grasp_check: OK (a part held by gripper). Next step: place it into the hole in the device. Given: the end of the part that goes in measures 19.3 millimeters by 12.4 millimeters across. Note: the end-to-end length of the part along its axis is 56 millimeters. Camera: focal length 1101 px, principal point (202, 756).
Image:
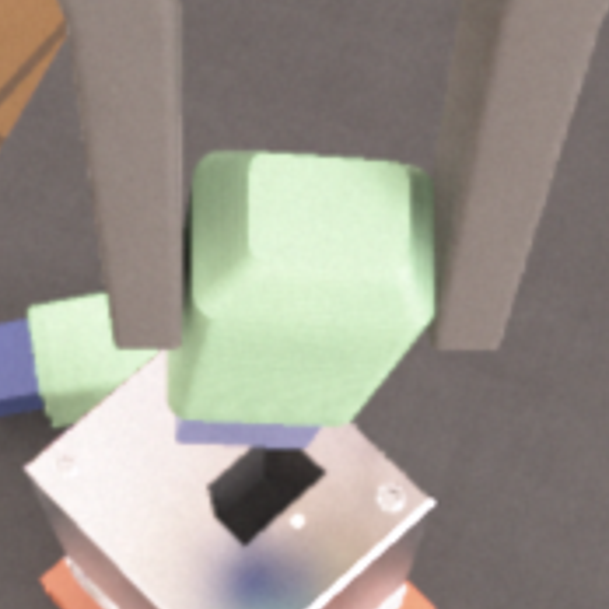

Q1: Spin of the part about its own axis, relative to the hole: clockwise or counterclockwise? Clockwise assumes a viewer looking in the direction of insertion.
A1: Clockwise

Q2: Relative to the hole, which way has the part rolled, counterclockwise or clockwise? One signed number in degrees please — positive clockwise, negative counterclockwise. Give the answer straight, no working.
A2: 43

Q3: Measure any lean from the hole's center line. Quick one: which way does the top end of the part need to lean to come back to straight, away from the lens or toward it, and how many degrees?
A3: Away from the lens, 10°

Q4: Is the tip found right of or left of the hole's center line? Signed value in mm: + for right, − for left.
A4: -2.8

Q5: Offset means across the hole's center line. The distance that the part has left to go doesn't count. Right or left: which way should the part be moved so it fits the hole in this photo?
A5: right

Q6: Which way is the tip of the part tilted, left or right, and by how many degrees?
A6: Left, 10 degrees

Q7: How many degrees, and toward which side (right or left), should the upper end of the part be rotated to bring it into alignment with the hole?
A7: 10° to the left

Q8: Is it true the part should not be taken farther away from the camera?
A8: No

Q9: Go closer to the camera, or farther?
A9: Farther.

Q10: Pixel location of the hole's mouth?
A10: (260, 485)

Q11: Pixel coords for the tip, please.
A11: (241, 404)

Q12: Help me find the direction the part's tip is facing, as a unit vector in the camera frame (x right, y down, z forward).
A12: [-0.12, 0.01, 0.99]

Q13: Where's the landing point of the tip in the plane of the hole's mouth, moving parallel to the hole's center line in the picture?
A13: (245, 496)

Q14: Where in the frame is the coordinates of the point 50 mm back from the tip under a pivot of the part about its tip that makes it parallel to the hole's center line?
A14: (230, 157)

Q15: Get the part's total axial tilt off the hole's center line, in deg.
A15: 14°
